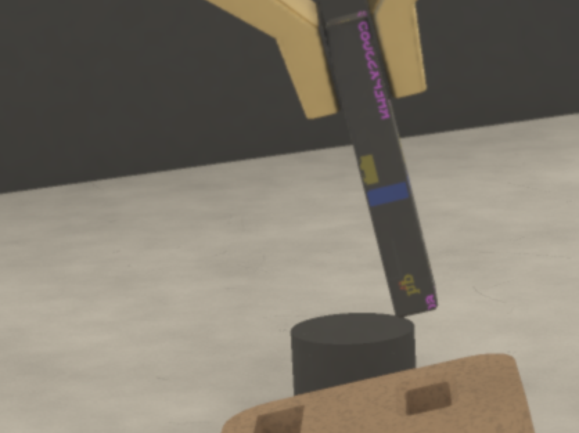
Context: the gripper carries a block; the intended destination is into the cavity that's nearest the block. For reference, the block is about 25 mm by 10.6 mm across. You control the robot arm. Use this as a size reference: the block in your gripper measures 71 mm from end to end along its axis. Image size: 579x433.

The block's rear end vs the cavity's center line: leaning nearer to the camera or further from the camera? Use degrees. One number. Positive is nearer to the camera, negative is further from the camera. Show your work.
If it were straight, the block would be seen about 76° from end-on
It's seen about 76° from end-on
Its rear end leans 76 - 76 = 0°
So: 0
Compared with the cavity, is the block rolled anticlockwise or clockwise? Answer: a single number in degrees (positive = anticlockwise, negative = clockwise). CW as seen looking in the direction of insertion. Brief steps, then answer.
Across its tip, its midline runs from (398,306) to (434,298)
Matched to the cavity, that would run from (398,306) to (434,298)
So it's rolled about 0°
So: 0
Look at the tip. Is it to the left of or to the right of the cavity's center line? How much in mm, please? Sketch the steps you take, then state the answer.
Tip at (416,302), cavity at (426,393)
Gap along the axis ≈ 22.4 mm
Pushed straight in, it lands at (437,388)
Its miss has a component of 12.2 px to the right
Scale that way ≈ 4.07 px/mm
Offset = 12.2 / 4.07 = 3.0 mm
So: Right, 3.0 mm
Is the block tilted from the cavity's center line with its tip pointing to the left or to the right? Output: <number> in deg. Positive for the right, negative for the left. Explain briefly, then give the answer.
Tip at (416,302)
50 mm back along its center line: (367,105)
If it were straight, that would be at (367,105)
The difference has a component of 0.0 px to the left
At about 4.17 px/mm, that's 0.0 / 4.17 = 0.0 mm
Its rear end leans asin(0.0 / 50) = 0° that way
So: 0
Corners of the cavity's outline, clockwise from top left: (403,383), (446,373), (451,403), (404,414)
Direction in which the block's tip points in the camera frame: [0.24, 0.96, 0.14]
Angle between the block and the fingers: 21°
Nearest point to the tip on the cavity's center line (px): (404,306)
